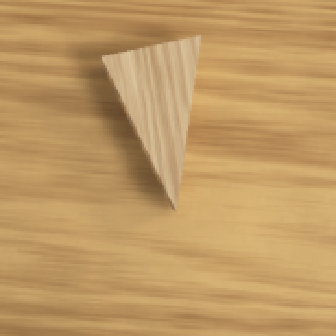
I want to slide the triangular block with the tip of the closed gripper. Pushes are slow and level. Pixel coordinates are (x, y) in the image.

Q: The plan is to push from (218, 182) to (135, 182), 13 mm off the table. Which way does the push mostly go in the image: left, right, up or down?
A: left

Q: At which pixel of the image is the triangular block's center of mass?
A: (158, 107)

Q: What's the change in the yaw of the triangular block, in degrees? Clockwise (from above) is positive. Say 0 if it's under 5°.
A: 36
